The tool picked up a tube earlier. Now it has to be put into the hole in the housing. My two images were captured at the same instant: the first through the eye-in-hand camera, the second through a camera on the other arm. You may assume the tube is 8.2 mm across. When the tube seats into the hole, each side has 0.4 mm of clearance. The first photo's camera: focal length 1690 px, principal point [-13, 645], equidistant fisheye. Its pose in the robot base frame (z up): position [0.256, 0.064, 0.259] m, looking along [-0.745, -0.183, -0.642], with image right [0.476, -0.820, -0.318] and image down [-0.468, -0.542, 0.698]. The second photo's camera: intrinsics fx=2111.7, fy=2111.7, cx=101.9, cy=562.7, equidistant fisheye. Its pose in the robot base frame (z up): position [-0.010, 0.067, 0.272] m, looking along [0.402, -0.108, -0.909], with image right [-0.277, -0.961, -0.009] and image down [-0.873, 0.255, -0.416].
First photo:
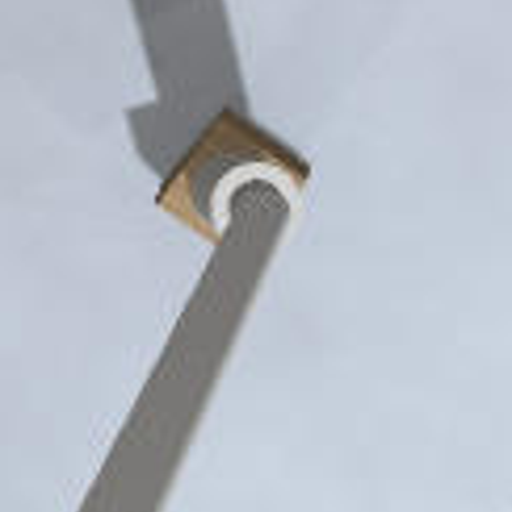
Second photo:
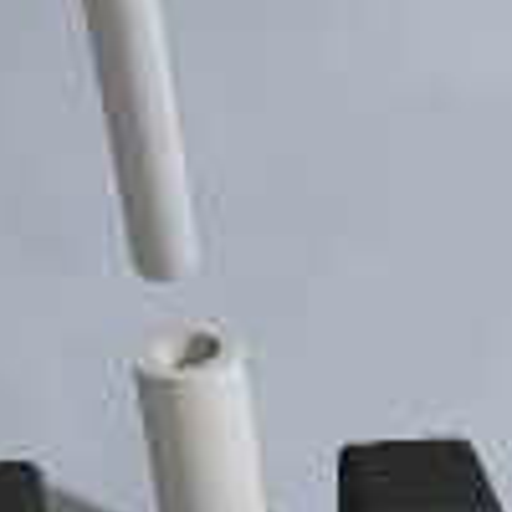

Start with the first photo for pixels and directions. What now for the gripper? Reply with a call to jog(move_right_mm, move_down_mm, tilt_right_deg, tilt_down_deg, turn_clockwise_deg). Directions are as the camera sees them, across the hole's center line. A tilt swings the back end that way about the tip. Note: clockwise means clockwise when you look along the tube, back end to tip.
jog(0.8, 0.2, 16, -16, 0)
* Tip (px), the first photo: [264, 214]
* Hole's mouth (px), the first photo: [256, 208]
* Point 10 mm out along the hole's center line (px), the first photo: [265, 213]
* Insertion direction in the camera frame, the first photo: [0.02, -0.34, 0.94]
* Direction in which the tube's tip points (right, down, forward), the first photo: [0.30, -0.56, 0.77]
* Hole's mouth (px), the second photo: [186, 350]
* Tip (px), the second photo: [165, 257]
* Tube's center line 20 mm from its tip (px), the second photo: [146, 148]
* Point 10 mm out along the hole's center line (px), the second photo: [175, 282]
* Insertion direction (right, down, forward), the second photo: [0.16, 0.81, 0.56]
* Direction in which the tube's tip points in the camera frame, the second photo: [0.13, 0.53, 0.83]
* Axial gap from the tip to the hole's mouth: 0.014 m
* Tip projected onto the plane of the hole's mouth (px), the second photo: [181, 353]
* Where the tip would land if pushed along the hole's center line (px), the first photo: [251, 206]
